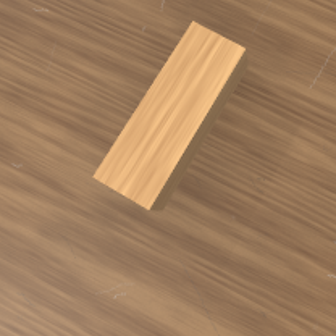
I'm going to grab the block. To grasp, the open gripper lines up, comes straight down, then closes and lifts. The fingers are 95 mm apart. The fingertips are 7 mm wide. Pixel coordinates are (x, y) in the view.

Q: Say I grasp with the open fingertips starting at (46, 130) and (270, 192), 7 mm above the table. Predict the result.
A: It's held firmly, and lifts cleanly.
